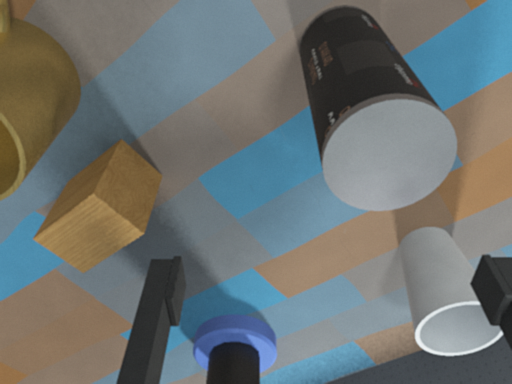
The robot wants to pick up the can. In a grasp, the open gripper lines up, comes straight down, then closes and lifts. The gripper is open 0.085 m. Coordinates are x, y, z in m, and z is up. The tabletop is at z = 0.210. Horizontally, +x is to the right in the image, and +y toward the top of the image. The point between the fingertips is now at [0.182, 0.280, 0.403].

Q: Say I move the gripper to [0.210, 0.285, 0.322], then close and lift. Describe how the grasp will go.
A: It's held firmly, and lifts cleanly.

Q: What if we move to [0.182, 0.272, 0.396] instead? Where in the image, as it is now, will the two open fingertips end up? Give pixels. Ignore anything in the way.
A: [190, 270] and [457, 269]

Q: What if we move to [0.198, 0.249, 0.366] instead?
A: [244, 254] and [455, 253]

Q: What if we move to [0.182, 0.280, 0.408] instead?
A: [181, 283] and [482, 281]

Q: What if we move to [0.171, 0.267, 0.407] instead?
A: [150, 308] and [430, 307]

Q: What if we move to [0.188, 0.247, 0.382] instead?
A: [216, 288] and [441, 287]

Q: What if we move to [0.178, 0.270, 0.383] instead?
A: [185, 246] and [432, 245]
